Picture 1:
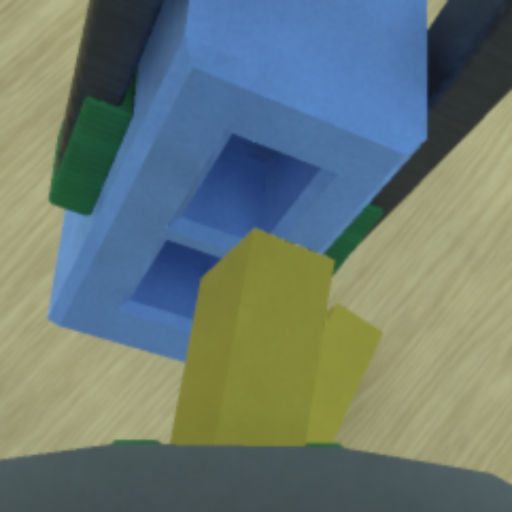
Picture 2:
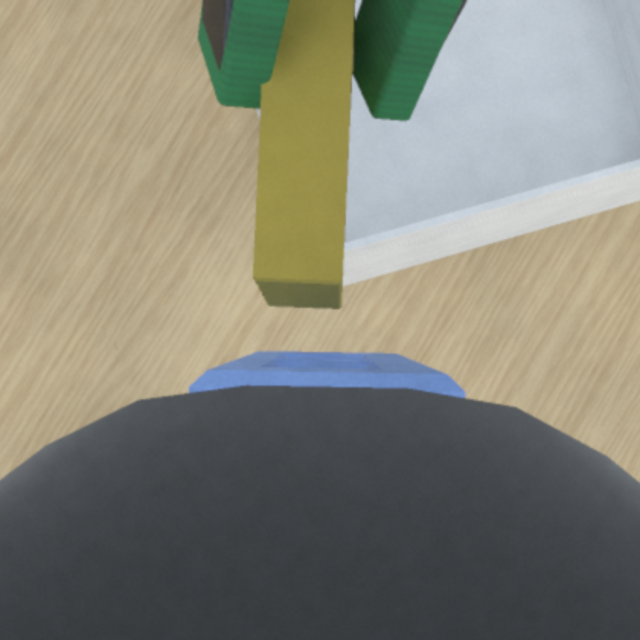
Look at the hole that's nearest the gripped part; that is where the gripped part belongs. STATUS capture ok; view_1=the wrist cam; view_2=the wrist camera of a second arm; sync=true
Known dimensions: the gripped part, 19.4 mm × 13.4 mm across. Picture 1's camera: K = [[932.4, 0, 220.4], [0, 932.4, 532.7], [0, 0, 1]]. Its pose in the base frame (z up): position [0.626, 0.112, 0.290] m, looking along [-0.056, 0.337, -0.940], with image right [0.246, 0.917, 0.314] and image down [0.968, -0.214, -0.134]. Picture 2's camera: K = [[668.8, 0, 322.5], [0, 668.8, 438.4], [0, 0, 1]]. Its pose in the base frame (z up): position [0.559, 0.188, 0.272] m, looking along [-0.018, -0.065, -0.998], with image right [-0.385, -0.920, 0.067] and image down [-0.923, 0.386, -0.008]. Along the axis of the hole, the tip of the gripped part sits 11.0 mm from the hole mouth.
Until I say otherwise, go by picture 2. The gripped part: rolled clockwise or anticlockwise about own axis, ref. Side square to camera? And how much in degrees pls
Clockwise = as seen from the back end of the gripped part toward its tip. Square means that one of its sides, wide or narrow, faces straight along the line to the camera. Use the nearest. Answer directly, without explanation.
Clockwise, 4°
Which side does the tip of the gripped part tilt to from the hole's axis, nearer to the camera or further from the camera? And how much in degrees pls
Nearer, 10°
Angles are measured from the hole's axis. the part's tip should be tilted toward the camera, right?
no
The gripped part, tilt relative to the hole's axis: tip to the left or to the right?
Left
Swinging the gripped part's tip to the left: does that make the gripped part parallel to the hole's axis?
No
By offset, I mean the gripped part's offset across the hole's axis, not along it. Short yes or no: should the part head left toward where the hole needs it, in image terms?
No
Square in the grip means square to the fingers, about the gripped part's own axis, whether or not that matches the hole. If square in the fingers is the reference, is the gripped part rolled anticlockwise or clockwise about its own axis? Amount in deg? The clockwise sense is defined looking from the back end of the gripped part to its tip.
Clockwise, 24°
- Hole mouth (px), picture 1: [247, 203]
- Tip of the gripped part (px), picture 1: [265, 267]
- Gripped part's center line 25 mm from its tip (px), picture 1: [238, 420]
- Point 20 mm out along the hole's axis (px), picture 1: [238, 312]
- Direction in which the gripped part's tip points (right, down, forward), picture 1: [0.17, -0.97, 0.20]
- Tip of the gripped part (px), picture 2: [300, 296]
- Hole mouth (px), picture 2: [322, 363]
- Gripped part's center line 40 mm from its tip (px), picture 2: [312, 54]
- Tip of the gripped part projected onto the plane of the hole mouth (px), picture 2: [300, 363]
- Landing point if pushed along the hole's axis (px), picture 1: [269, 209]
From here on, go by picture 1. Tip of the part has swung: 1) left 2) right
2
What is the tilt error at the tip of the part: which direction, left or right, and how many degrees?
Right, 5°
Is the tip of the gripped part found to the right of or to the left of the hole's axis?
Right
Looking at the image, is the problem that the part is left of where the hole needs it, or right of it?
It's right of it.
